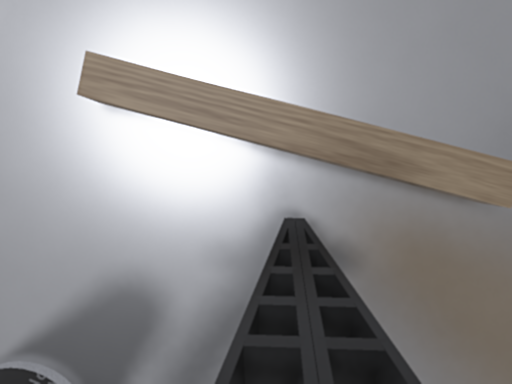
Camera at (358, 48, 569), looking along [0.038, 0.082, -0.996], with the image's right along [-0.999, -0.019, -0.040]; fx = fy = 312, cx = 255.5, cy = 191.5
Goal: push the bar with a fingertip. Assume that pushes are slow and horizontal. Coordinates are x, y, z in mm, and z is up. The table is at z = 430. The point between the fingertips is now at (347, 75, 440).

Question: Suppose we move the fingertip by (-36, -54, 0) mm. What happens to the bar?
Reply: It slides, and turns counterclockwise by about 20° (seen from above).
